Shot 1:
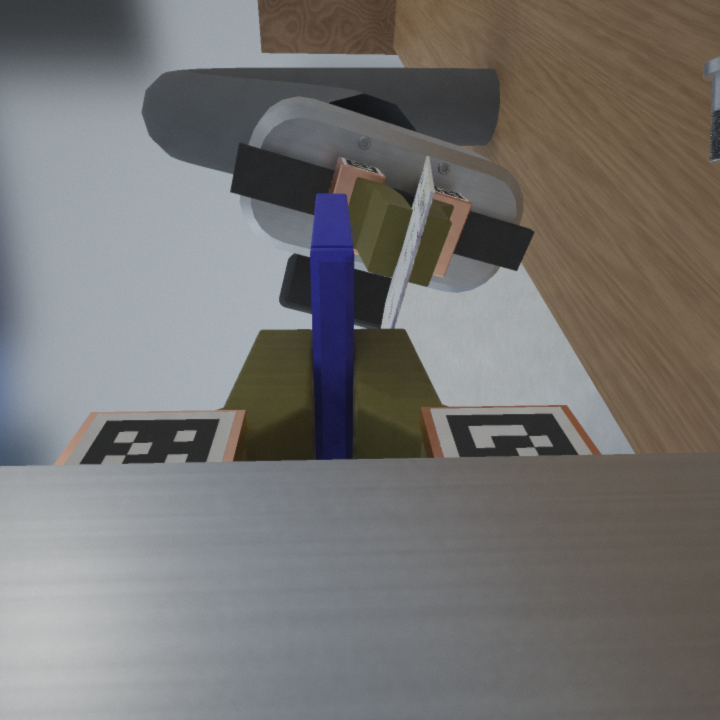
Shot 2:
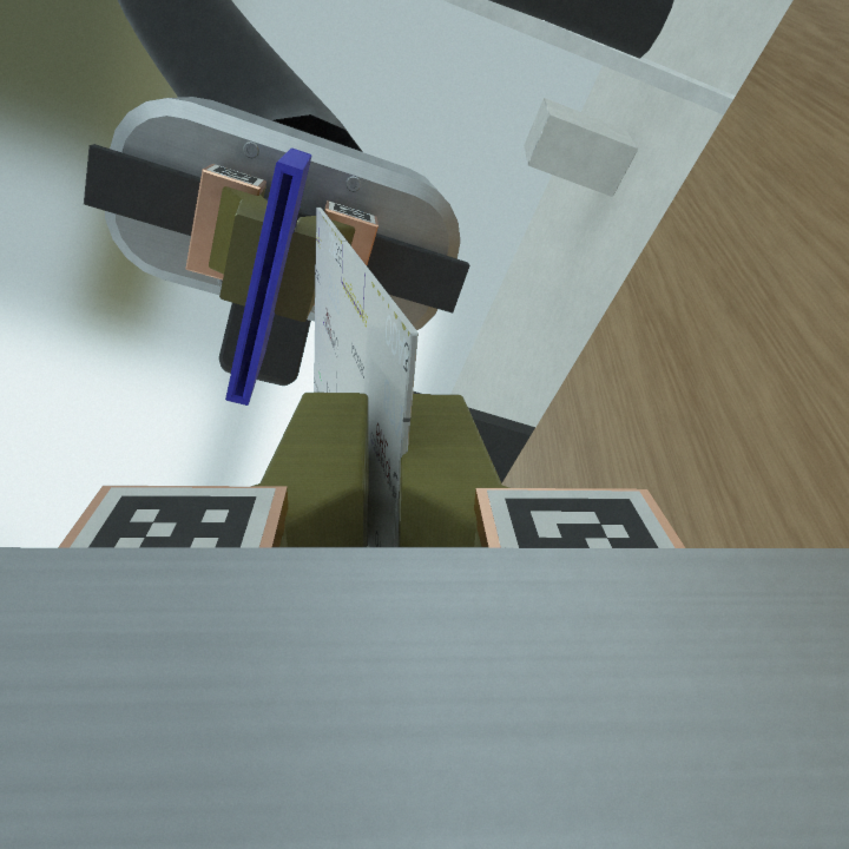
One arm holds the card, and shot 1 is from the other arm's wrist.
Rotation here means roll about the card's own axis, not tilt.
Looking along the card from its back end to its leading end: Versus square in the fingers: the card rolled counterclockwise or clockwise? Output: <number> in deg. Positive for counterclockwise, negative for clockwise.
-3.0
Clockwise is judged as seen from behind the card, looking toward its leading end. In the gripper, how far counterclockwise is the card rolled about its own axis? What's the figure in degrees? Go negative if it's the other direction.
-3.0
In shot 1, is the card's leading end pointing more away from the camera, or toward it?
toward
